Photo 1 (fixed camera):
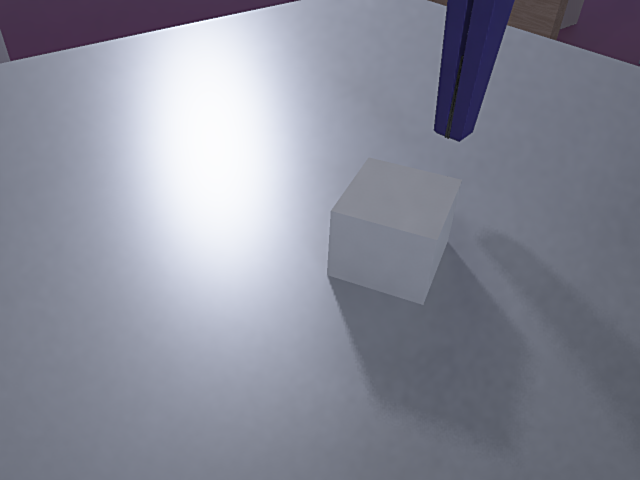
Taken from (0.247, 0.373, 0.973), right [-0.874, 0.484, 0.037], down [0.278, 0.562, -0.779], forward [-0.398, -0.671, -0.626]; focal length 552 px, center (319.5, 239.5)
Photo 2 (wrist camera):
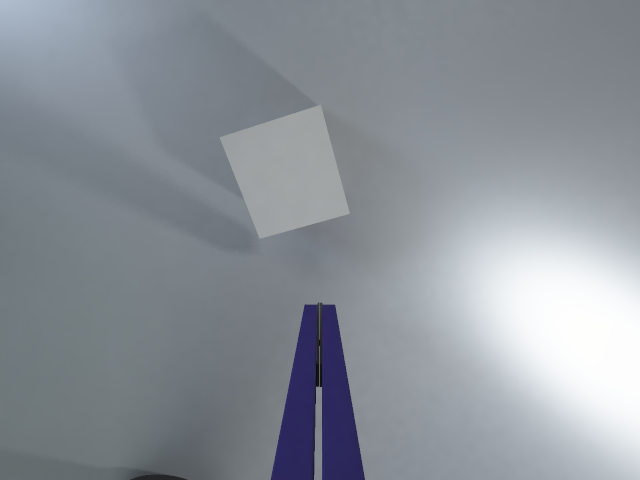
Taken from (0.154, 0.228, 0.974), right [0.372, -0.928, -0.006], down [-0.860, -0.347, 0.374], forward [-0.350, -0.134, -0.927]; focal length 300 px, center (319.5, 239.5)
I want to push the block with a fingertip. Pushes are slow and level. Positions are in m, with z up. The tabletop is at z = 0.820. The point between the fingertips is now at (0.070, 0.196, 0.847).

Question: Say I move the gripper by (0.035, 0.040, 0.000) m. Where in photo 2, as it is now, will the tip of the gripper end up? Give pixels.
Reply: (265, 222)

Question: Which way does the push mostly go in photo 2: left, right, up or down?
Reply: up

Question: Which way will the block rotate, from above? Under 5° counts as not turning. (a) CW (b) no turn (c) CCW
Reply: a

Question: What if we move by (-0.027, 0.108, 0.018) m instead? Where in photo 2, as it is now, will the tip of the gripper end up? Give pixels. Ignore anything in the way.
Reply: (63, 307)

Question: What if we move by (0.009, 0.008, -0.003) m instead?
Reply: (312, 291)

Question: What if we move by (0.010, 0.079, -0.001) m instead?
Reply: (168, 241)

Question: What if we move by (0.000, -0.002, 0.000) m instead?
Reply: (323, 314)

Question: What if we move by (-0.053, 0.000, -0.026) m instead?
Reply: (289, 351)

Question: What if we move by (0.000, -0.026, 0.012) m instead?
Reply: (369, 344)
